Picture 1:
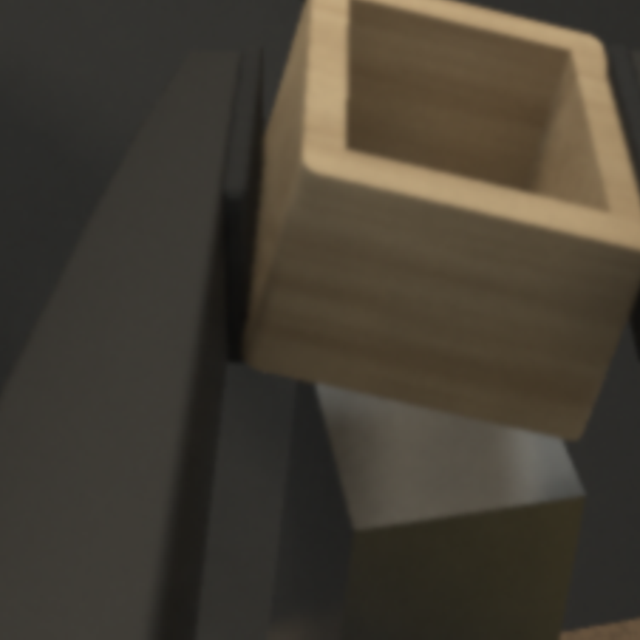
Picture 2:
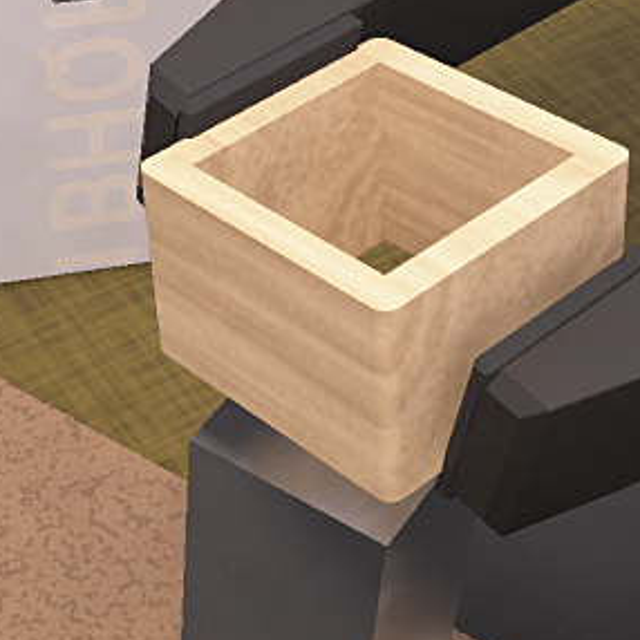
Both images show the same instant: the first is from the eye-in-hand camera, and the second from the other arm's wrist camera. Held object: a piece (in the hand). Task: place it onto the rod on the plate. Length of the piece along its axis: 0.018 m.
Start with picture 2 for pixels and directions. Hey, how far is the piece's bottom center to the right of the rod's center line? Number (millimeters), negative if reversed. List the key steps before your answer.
Bottom at (387, 344), rod at (345, 419)
Gap along the axis ≈ 13.1 mm
Pushed straight on, it lands at (373, 449)
Its miss has a component of 30.9 px to the right
Scale that way ≈ 11.56 px/mm
Offset = 30.9 / 11.56 = 2.7 mm
So: 2.7
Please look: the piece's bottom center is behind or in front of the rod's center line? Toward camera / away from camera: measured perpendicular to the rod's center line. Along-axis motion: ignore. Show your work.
Picture 2: bottom at (387, 344), rod at (345, 419)
Picture 1: bottom at (407, 274), rod at (436, 409)
Let g be the gap along the axis, d the offset away from picture 2's camera, and s the offset to the right in picture 2
s ≈ 2.7 mm
In picture 2 it looks 6.4 mm out along the axis: 0.67 g + 0.74 d - 0.01 s = 6.4
In picture 1 it looks 9.2 mm out along the axis: 0.71 g - 0.46 d - 0.53 s = 9.2
Solving: g = 13.0 mm, d = -3.1 mm
So: In front
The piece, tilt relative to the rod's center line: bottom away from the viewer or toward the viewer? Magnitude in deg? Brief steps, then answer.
If it were straight, the piece would be seen about 44° from end-on
It's seen about 51° from end-on
Its upper end leans 51 - 44 = 7° away from the viewer, so its bottom points toward the viewer
So: Toward, 7 deg
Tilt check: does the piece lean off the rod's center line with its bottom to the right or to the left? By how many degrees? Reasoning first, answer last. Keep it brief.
Bottom at (387, 344)
10 mm back along its center line: (384, 245)
If it were straight, that would be at (399, 256)
The difference has a component of 16.0 px to the left
At about 12.79 px/mm, that's 16.0 / 12.79 = 1.3 mm
Its upper end leans asin(1.3 / 10) = 7° that way, so its bottom points to the right
So: Right, 7 deg
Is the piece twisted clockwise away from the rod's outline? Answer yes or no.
Yes
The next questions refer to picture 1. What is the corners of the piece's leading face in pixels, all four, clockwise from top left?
(264, 133), (540, 200), (583, 447), (239, 369)
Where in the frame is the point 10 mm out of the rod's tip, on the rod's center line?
(450, 314)
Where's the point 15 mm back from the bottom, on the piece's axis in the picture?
(457, 127)
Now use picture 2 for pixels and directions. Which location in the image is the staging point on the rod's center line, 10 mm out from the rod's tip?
(355, 340)
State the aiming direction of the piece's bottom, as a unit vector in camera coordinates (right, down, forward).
[0.07, 0.83, 0.55]
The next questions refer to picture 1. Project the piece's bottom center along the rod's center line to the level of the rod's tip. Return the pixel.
(390, 400)
